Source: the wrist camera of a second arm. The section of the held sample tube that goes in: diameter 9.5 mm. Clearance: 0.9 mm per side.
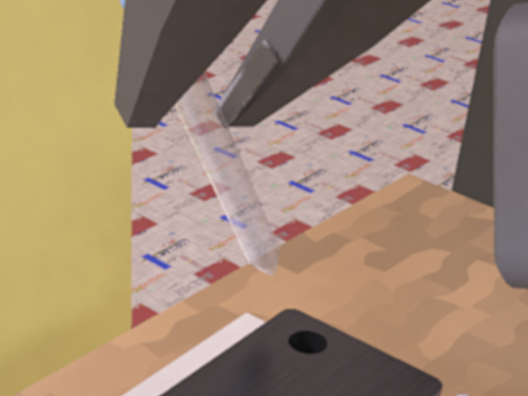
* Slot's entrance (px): x=307, y=342
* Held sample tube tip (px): x=271, y=272
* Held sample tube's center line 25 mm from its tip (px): x=245, y=214
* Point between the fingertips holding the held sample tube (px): x=184, y=119
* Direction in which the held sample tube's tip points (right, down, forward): [0.31, 0.58, 0.76]
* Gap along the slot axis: 14 mm
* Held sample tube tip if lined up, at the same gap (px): x=313, y=301
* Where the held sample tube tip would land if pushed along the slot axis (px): x=268, y=311
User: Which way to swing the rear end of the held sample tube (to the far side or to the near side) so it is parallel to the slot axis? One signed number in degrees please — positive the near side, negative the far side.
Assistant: -20
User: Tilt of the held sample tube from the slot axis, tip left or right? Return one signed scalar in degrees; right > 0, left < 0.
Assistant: 19
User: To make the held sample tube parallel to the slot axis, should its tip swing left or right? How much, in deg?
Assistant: 19° left
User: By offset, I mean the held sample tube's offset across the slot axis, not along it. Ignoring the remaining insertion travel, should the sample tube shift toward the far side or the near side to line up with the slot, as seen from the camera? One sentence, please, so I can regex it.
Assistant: It should shift toward the near side.
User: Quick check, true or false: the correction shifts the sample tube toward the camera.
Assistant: True
